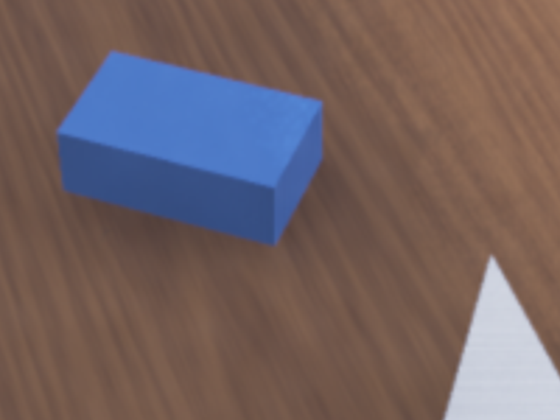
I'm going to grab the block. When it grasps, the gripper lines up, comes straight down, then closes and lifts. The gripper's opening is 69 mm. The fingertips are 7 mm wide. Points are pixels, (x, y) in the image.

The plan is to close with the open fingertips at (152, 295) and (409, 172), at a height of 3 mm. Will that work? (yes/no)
no
